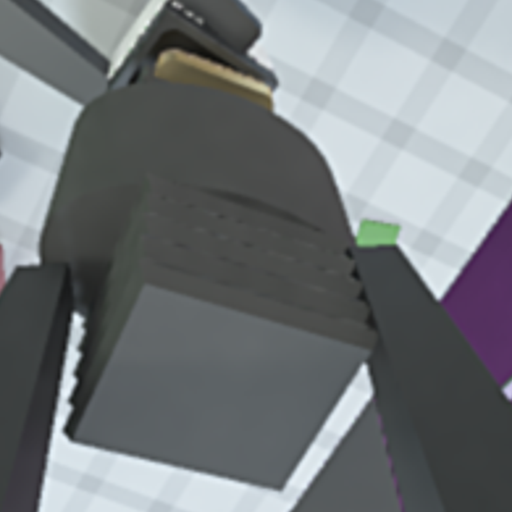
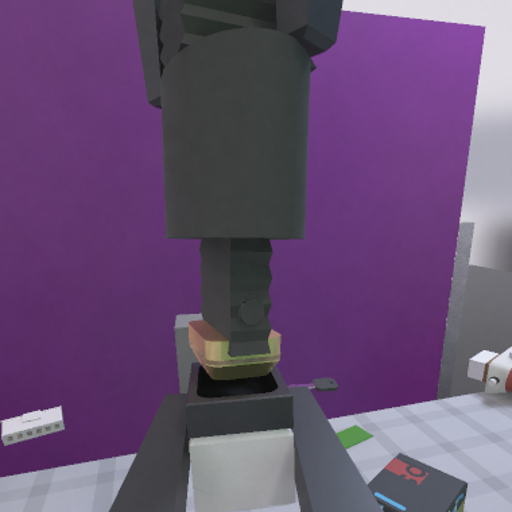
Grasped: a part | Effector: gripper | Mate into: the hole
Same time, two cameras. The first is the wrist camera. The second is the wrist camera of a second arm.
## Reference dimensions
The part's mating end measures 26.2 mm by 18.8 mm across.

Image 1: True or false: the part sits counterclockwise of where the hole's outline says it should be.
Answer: True.

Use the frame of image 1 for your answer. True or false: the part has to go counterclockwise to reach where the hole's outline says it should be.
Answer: False.

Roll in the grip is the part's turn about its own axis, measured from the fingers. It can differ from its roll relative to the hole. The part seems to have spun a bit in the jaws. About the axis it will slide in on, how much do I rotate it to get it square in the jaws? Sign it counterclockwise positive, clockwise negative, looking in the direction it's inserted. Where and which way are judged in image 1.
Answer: 25°

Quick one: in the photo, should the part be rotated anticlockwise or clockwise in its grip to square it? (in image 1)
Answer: It should be rotated anticlockwise in its grip.

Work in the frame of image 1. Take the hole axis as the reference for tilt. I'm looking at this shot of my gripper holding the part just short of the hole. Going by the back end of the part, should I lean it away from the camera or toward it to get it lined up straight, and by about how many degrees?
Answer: Toward the camera, 2°

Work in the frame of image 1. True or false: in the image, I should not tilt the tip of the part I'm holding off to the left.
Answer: False

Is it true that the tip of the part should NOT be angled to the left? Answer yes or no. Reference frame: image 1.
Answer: no
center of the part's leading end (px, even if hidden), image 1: (204, 95)
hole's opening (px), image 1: (194, 89)
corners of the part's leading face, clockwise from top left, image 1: (173, 50), (259, 83), (233, 138), (149, 108)
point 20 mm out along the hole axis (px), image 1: (198, 124)
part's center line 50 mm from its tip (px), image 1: (210, 219)
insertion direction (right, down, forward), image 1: [-0.12, -0.39, 0.91]
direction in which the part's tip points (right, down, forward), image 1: [-0.08, -0.44, 0.90]
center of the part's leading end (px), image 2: (231, 365)
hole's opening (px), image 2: (235, 376)
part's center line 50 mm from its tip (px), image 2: (231, 164)
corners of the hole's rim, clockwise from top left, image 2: (199, 363), (264, 358), (280, 391), (196, 399)
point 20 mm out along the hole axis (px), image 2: (230, 299)
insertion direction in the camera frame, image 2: [0.05, 0.98, 0.20]
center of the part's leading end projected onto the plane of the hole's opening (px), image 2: (232, 373)
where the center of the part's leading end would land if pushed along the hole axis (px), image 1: (204, 92)

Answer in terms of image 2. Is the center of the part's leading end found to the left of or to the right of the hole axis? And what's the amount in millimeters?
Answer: left, 1 mm

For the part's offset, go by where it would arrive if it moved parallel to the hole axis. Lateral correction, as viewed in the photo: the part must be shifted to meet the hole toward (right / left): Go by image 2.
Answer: Right
